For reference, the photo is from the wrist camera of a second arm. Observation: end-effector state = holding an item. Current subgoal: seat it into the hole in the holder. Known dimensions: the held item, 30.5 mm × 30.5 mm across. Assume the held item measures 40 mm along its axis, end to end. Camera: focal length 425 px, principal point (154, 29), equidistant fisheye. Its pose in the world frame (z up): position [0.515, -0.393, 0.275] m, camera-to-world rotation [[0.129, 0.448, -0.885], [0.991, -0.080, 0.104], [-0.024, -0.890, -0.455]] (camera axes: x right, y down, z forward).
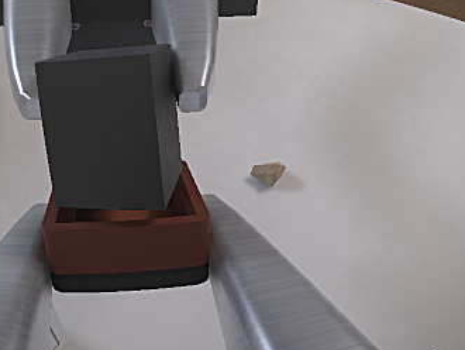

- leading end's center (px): (123, 187)
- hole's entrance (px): (123, 190)
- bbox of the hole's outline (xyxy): [63, 165, 188, 219]
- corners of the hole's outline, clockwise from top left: (73, 170), (171, 165), (188, 212), (63, 219)
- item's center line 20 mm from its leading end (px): (115, 123)
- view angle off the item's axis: 68°
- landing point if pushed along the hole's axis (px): (124, 199)

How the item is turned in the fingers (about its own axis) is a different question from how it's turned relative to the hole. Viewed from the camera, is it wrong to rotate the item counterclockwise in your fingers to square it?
No

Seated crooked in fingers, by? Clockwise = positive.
+17°

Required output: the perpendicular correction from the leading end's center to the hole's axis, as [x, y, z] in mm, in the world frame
[-5.7, 0.1, -2.4]

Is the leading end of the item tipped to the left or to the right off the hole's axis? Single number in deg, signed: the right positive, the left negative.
3

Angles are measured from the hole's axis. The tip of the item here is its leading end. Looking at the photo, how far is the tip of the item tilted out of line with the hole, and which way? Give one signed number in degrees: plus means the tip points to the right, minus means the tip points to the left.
3°

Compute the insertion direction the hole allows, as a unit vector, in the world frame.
[0.38, -0.04, -0.92]

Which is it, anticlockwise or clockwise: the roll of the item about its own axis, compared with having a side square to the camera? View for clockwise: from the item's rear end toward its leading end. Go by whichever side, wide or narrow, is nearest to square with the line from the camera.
clockwise

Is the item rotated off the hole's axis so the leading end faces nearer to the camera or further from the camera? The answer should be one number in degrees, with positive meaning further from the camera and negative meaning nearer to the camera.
-3

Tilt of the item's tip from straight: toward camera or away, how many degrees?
Toward, 3°

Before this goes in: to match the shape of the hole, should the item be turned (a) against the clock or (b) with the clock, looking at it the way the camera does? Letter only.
a

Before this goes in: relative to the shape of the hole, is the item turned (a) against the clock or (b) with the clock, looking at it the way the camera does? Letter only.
b

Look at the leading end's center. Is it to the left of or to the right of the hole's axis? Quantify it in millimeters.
0 mm

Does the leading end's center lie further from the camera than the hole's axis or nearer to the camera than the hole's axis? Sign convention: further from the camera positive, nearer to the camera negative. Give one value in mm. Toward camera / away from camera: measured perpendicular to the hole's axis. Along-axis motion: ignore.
-6

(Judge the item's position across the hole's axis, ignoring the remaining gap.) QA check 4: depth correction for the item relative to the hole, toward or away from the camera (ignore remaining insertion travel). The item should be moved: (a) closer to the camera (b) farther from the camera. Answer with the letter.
b
